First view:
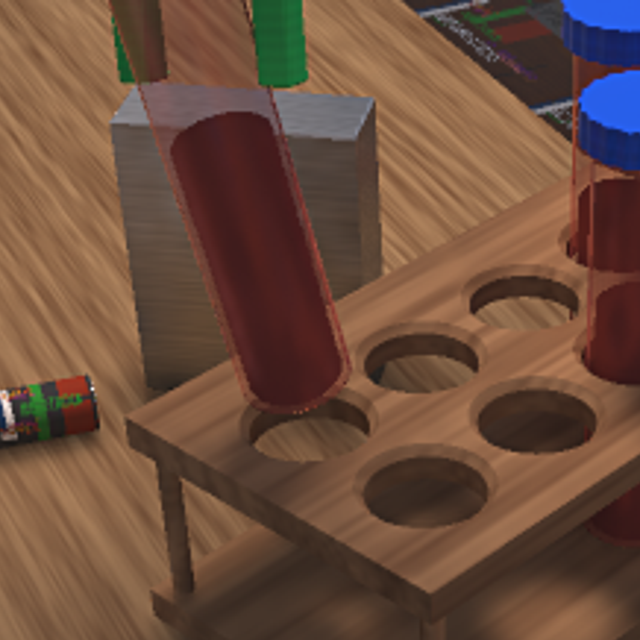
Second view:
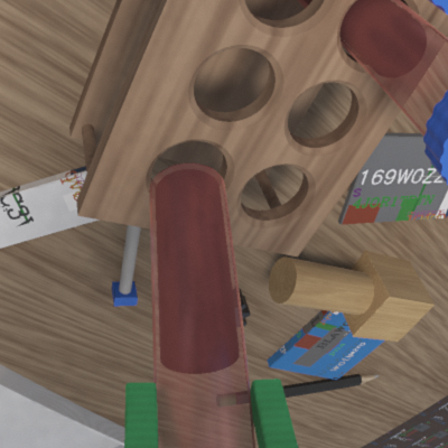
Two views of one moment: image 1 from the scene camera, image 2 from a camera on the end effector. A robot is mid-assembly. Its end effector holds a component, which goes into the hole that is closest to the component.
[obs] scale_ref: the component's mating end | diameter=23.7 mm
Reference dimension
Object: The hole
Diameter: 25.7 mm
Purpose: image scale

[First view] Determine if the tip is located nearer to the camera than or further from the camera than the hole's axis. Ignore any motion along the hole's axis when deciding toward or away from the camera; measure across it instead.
further

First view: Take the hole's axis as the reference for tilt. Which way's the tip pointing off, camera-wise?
Away from the camera.

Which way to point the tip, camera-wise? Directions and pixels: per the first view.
Toward the camera.

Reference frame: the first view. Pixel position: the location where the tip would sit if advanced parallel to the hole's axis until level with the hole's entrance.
(300, 413)

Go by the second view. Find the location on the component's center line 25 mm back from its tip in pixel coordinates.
(192, 251)

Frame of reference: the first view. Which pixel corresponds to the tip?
(297, 381)

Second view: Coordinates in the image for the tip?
(187, 187)

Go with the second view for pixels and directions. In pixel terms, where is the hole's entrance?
(190, 176)

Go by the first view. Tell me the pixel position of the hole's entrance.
(309, 421)

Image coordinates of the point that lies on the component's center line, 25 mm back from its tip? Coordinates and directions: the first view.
(267, 284)

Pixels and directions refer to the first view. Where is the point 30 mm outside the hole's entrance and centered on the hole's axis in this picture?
(299, 297)

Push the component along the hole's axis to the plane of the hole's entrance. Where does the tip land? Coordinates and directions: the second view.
(182, 172)

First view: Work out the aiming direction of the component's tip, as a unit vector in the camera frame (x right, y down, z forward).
[0.18, 0.68, 0.71]

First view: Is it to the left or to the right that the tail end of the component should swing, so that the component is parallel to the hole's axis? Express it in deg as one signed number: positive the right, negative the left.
11

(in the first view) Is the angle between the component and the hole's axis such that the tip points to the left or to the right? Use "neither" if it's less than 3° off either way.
right

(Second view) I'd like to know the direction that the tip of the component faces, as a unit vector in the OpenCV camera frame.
[0.00, -0.80, 0.60]

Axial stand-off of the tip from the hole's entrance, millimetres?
7.9 mm

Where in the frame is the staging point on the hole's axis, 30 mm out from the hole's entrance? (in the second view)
(212, 240)

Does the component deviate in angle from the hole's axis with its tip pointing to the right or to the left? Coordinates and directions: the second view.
right

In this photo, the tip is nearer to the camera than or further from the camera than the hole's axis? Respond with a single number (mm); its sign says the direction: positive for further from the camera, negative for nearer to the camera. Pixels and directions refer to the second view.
-3.0

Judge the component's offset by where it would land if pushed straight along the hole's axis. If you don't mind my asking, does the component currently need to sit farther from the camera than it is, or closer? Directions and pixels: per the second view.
farther
